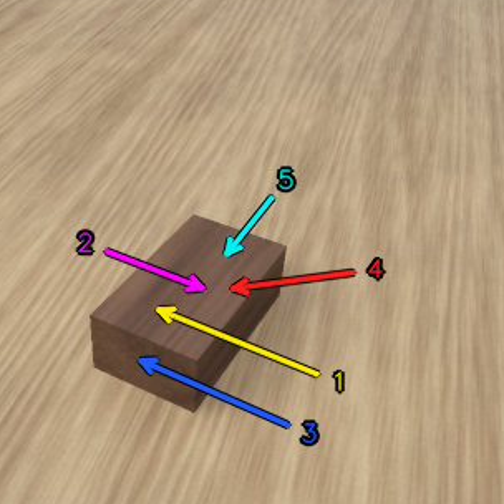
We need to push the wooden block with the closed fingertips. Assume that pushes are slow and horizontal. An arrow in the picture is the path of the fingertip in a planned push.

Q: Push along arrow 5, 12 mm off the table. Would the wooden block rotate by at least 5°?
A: No

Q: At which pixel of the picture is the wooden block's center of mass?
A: [193, 304]

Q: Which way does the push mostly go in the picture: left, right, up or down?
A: down
